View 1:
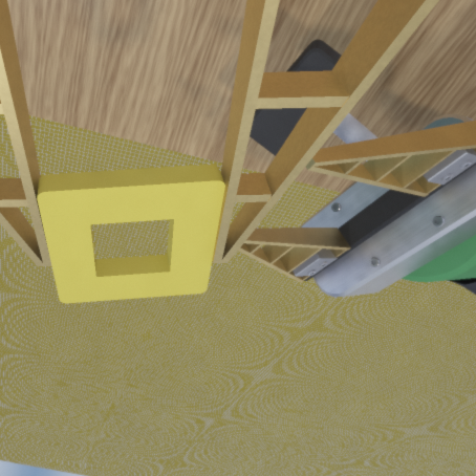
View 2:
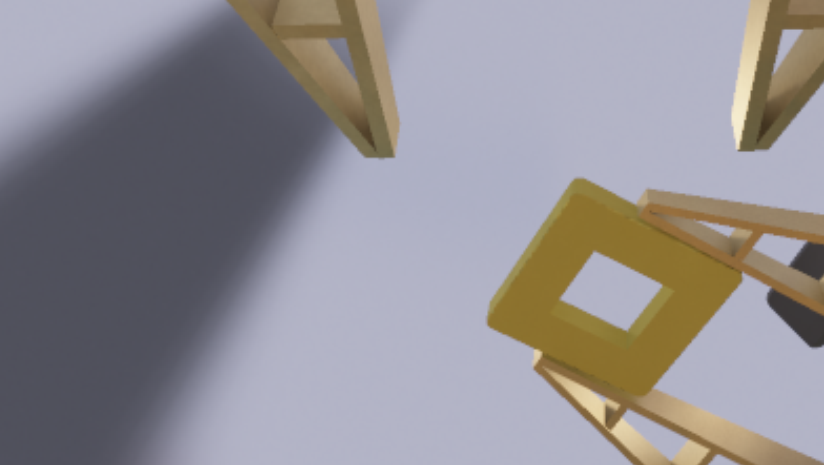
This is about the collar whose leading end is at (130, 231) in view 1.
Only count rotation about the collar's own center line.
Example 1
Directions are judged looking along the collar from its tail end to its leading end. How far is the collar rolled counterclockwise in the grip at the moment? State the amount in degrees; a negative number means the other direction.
0.0

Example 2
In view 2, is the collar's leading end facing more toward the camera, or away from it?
toward

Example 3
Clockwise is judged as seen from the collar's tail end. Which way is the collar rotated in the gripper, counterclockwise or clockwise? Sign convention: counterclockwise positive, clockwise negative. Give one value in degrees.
0.0
